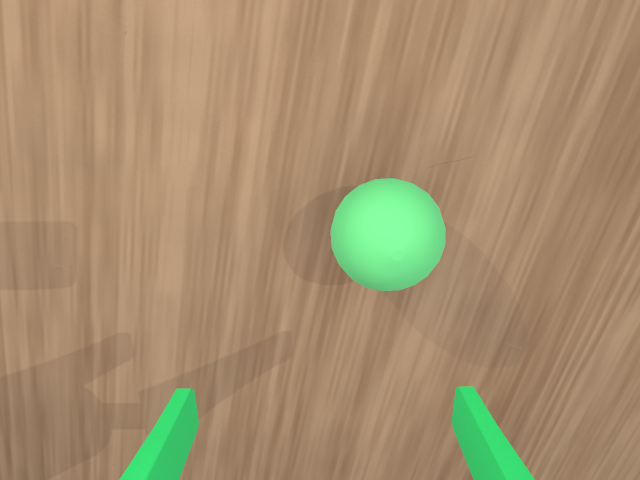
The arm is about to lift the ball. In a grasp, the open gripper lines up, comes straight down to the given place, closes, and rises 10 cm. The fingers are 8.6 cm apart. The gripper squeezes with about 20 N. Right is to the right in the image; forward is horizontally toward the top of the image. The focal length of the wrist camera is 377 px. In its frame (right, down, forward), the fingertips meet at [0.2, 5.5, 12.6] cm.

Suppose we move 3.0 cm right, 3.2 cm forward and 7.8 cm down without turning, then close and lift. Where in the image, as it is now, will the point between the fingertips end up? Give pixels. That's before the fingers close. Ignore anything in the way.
[384, 240]

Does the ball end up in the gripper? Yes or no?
Yes

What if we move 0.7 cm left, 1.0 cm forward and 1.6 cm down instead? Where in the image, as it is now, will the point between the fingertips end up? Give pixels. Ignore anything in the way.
[306, 350]

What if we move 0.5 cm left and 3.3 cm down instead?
[313, 346]

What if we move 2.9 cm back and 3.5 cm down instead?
[323, 399]

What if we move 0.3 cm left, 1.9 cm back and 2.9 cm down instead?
[316, 390]

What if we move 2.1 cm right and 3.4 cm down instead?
[373, 345]

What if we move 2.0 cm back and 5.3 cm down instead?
[323, 356]

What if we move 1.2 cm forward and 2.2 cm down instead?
[324, 336]
